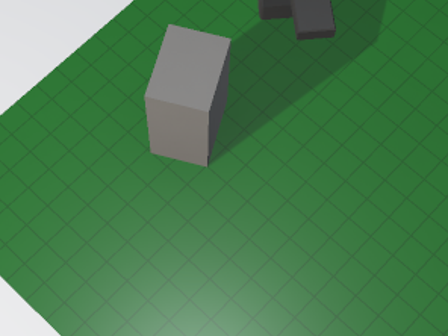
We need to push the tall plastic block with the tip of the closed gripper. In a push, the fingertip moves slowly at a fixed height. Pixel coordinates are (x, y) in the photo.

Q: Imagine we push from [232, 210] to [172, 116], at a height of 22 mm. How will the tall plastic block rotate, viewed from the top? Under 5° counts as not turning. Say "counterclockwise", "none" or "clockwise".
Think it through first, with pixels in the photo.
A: In the photo, it goes mostly up.
The center of mass is at [188, 98]. Projected to the push's height, it's at [189, 109].
The push's line passes left of the center of mass.
Pushing up, left of the center of mass, turns it clockwise.
Answer: clockwise
